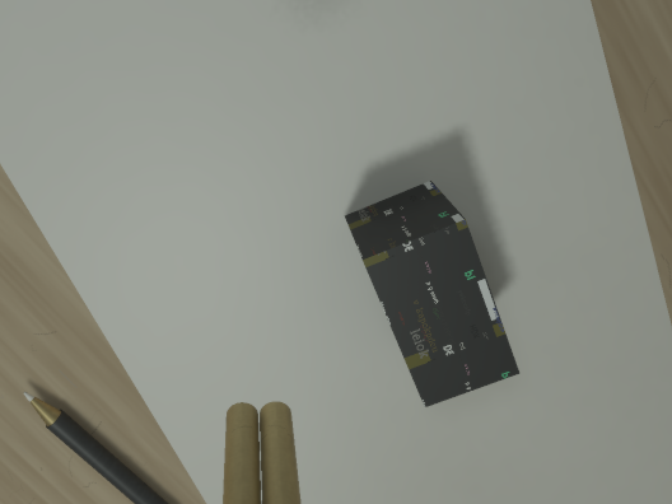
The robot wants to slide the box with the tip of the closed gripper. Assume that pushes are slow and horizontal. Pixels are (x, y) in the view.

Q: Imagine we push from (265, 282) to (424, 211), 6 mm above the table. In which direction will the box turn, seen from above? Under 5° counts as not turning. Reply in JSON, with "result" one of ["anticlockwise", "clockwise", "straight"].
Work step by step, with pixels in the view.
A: In the view, it goes mostly right.
The center of mass is at (428, 290). Projected to the push's height, it's at (417, 272).
The push's line passes above the center of mass.
Pushing right, above the center of mass, turns it clockwise.
Answer: {"result": "clockwise"}
